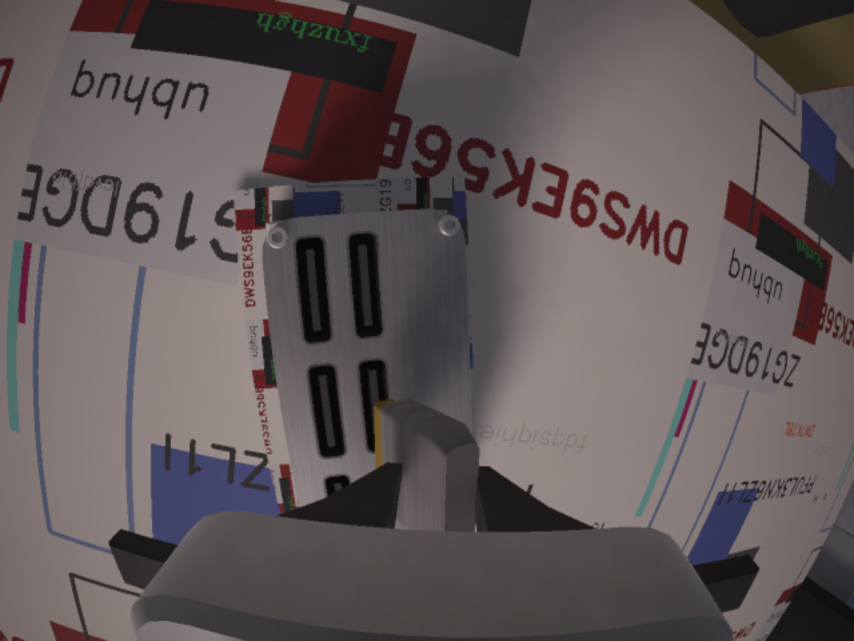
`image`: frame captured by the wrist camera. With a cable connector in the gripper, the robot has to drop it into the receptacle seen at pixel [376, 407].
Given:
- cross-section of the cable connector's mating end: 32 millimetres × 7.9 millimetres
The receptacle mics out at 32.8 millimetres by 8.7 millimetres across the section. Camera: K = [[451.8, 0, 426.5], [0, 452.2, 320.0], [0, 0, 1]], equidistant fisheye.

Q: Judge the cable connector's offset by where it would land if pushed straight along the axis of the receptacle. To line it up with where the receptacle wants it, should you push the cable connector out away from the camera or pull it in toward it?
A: Pull in

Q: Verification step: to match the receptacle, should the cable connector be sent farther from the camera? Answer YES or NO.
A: NO

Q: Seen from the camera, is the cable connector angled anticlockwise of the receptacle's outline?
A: No

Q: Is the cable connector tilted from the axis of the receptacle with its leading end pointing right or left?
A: left
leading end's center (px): [385, 447]
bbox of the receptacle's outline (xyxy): [359, 359, 392, 451]
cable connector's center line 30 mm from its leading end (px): [440, 485]
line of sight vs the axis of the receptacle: 22 degrees
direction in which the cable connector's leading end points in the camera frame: [-0.56, -0.11, 0.82]
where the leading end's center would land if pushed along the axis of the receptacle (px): [380, 433]
